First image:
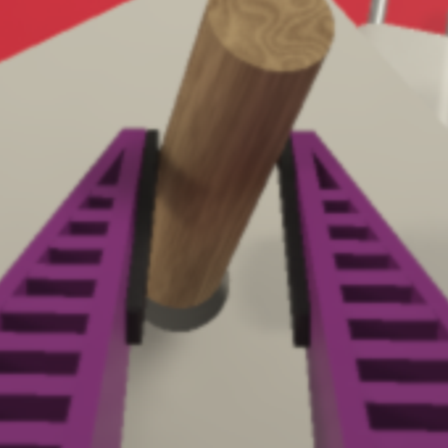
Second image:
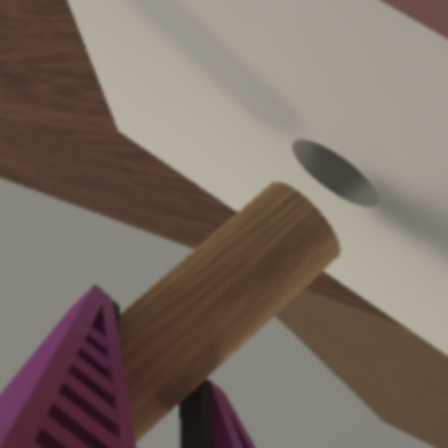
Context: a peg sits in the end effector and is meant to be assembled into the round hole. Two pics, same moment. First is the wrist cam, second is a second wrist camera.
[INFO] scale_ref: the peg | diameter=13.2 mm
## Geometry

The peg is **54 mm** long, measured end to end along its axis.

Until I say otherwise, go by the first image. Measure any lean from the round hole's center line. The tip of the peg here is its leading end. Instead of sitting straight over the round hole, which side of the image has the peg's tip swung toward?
Left
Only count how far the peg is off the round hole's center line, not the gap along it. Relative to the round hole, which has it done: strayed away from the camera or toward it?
toward
